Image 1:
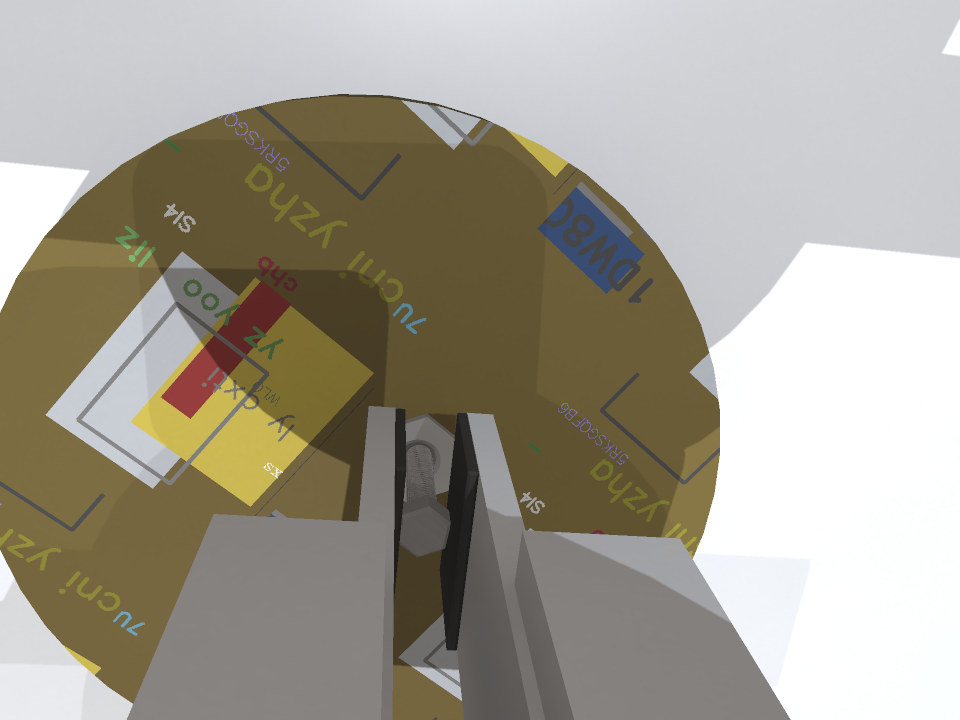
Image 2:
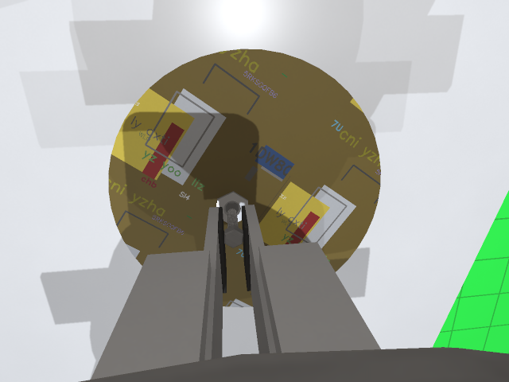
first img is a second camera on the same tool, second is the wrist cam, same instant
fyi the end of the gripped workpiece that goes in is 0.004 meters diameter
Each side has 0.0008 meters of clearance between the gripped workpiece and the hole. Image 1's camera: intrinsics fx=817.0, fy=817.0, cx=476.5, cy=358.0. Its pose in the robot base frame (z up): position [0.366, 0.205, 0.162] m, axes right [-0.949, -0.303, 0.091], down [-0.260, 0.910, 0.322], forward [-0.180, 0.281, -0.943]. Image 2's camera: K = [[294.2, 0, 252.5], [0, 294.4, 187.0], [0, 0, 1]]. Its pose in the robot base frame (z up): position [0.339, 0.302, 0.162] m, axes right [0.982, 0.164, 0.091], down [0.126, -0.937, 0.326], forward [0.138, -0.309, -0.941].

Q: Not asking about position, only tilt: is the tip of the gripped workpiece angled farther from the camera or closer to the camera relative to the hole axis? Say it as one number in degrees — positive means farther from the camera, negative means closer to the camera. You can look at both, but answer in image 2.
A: 0.0
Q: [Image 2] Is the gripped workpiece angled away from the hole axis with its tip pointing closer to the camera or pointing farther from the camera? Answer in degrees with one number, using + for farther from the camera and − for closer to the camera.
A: 0.0
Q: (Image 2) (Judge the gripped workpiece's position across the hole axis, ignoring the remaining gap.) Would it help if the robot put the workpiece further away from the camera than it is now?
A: No
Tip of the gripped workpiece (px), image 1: [419, 456]
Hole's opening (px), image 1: [417, 461]
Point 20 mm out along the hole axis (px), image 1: [420, 531]
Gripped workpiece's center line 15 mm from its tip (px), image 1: [421, 507]
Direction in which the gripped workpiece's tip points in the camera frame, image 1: [-0.09, -0.32, 0.94]
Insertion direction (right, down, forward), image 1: [-0.09, -0.32, 0.94]
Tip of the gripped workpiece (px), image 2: [232, 213]
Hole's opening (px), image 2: [232, 209]
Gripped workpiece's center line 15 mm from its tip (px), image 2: [233, 230]
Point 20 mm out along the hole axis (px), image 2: [233, 232]
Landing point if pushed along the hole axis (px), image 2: [232, 211]
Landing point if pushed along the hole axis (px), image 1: [418, 453]
